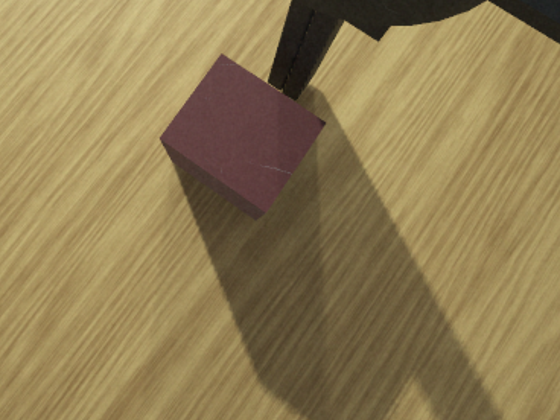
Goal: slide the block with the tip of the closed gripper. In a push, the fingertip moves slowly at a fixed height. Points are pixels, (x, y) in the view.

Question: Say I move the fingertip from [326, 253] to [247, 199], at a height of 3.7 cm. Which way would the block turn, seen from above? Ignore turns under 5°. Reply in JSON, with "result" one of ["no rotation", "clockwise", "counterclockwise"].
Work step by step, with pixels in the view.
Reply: In the view, it goes mostly left.
The center of mass is at [240, 144]. Projected to the push's height, it's at [241, 137].
The push's line passes below the center of mass.
Pushing left, below the center of mass, turns it clockwise.
Answer: {"result": "clockwise"}
